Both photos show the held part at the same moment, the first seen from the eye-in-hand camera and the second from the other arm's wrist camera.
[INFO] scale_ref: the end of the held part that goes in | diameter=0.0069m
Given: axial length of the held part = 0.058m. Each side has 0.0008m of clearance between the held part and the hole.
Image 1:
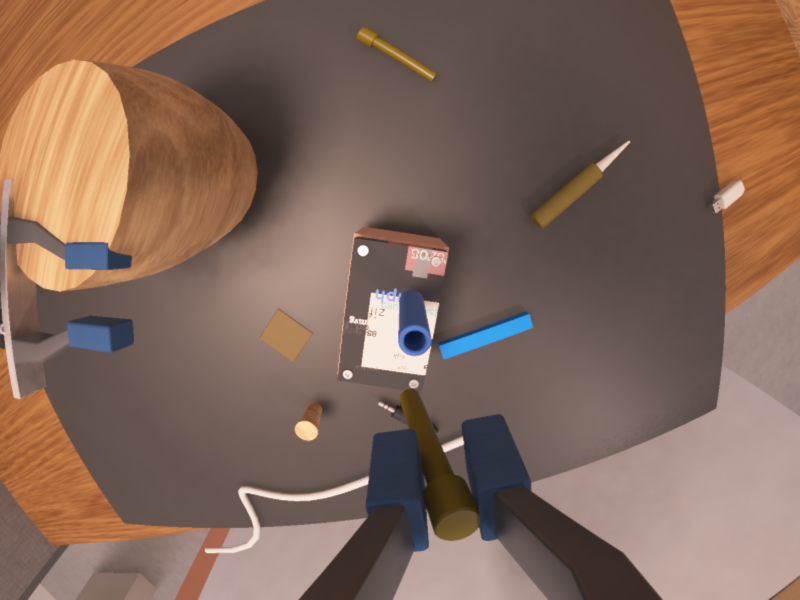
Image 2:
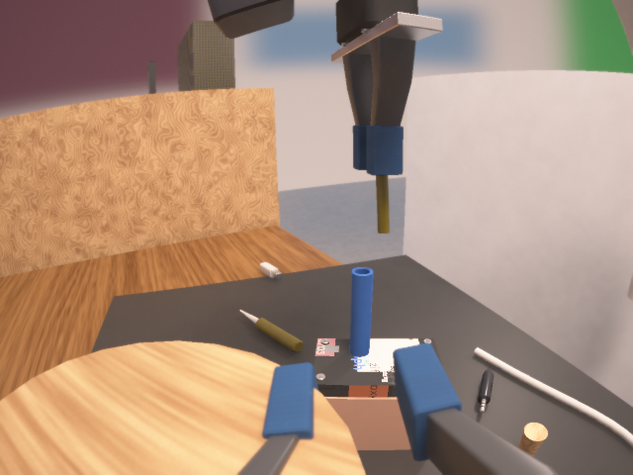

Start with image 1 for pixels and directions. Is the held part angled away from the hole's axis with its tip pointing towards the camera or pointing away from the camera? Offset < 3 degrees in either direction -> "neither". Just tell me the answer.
neither

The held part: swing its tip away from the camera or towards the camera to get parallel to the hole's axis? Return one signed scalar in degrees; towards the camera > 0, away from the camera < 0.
0.5

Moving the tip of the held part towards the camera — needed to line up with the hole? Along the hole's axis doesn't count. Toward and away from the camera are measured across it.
Yes
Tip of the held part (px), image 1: (409, 397)
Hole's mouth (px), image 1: (414, 341)
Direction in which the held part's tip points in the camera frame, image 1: [-0.15, -0.24, 0.96]
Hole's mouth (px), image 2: (362, 271)
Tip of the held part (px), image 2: (383, 232)
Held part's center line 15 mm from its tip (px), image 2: (382, 205)
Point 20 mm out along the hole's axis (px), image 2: (363, 238)
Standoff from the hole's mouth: 23 mm
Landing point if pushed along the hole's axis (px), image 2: (382, 271)
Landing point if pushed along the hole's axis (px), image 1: (408, 368)

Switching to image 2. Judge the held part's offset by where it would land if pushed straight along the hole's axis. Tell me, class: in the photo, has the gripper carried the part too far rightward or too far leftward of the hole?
It has carried it too far rightward.

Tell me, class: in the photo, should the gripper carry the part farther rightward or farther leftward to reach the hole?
It should carry it farther leftward.

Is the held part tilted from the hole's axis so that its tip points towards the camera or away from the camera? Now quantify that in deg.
8.4 degrees towards
